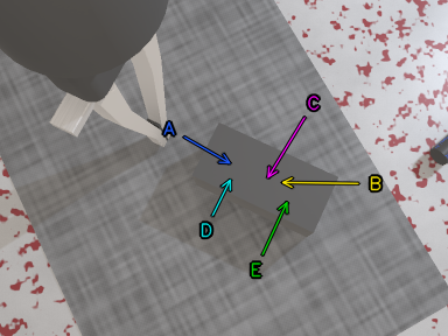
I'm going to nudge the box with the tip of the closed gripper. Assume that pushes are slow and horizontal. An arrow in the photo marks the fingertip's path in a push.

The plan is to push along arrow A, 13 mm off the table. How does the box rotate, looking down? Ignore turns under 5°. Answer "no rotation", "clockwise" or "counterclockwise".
no rotation
